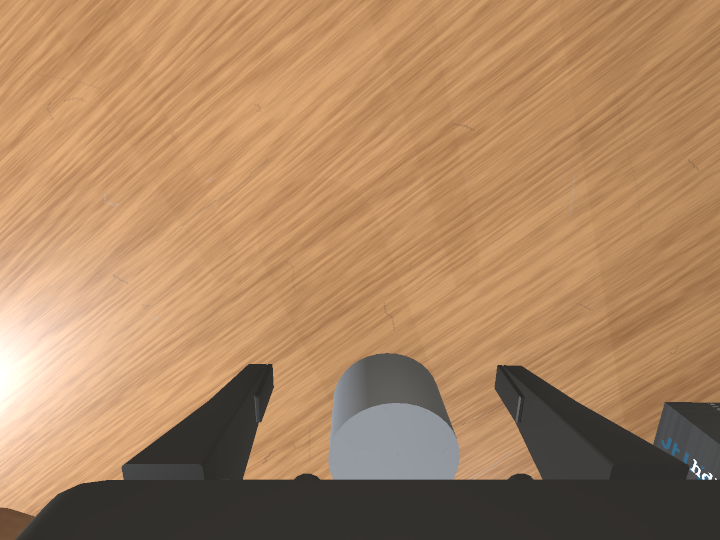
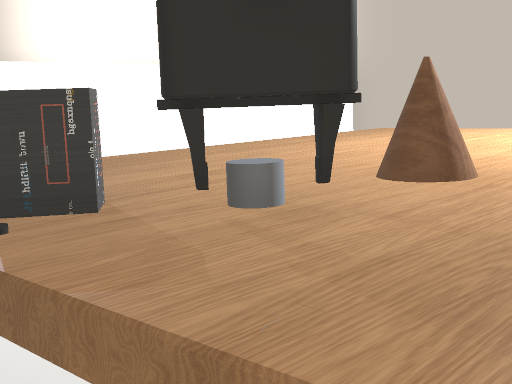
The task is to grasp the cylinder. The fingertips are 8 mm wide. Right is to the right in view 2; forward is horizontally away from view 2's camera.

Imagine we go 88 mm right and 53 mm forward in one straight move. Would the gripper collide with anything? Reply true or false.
true
